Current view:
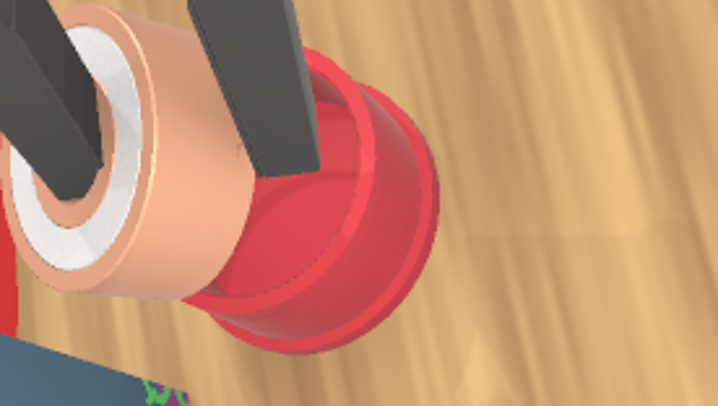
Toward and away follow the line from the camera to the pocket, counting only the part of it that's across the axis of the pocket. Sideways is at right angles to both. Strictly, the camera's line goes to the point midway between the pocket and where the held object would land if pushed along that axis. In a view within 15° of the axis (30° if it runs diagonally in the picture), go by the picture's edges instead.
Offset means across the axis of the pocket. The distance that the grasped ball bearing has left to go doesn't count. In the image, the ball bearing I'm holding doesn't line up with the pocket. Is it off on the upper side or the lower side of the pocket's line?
lower

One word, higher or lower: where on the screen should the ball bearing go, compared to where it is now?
higher

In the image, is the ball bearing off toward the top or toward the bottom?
Bottom

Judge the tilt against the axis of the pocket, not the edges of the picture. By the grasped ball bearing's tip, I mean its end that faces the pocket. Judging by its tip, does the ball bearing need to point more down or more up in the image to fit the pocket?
down

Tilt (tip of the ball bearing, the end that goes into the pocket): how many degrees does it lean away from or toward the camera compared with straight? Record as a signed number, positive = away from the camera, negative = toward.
-11°

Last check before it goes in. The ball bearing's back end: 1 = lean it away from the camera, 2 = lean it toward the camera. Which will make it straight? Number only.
2

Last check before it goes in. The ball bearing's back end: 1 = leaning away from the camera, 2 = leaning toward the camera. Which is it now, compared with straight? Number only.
1
